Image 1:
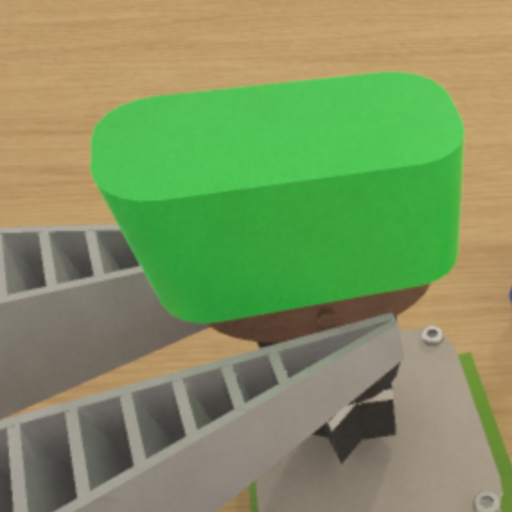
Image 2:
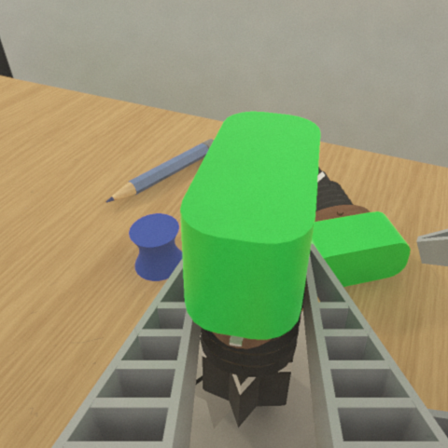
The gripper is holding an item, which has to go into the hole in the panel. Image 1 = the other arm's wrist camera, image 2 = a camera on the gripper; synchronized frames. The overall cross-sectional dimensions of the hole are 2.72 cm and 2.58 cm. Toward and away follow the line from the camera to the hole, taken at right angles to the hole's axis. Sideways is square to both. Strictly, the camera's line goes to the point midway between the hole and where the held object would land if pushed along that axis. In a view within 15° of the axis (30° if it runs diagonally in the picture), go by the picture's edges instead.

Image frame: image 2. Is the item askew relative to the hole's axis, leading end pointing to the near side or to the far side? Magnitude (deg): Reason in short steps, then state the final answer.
Leading end at (246, 386)
50 mm back along its center line: (253, 274)
If it were straight, that would be at (244, 282)
The difference has a component of 7.7 px to the far side
At about 2.97 px/mm, that's 7.7 / 2.97 = 2.6 mm
Its rear end leans asin(2.6 / 50) = 3° that way, so its leading end points to the near side
=> near side, 3 degrees

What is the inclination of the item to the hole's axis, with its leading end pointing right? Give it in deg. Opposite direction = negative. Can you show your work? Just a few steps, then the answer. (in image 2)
Leading end at (246, 386)
50 mm back along its center line: (253, 274)
If it were straight, that would be at (244, 282)
The difference has a component of 9.9 px right
At about 3.82 px/mm, that's 9.9 / 3.82 = 2.6 mm
Its rear end leans asin(2.6 / 50) = 3° that way, so its leading end points left
=> -3

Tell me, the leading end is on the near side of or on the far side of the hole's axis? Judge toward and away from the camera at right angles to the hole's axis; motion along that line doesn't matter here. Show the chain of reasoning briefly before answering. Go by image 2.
Image 2: leading end at (246, 386), hole at (224, 384)
Image 1: leading end at (348, 420), hole at (349, 403)
Let g be the gap along the axis, d the offset away from image 2's camera, and s the offset to the right in image 2
s ≈ 7.0 mm
In image 2 it looks -1.3 mm out along the axis: 0.49 g + 0.87 d - 0.04 s = -1.3
In image 1 it looks -1.5 mm across the axis (right is positive): 0.99 d + 0.17 s = -1.5
Solving: g = 2.7 mm, d = -2.7 mm
=> near side

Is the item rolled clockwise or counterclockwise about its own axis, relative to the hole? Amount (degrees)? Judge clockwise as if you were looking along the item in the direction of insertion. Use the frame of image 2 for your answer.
counterclockwise, 1 degree

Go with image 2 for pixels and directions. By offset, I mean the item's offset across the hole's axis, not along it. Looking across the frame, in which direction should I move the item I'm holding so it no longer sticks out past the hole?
To the left.

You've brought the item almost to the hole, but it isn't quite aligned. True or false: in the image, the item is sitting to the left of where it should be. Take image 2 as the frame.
False
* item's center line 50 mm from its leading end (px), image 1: (319, 290)
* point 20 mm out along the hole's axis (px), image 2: (222, 349)
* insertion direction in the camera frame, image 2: [0.00, 0.82, 0.57]
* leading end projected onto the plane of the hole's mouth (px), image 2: (246, 390)
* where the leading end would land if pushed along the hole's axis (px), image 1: (350, 425)

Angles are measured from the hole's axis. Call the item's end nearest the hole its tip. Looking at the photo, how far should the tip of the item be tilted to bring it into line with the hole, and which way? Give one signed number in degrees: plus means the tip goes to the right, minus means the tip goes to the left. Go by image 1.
3°

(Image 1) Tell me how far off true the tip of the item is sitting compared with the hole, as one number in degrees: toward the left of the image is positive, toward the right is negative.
3°

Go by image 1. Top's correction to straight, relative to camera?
2° away from the camera.

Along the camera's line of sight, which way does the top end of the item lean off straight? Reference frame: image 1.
Toward the camera
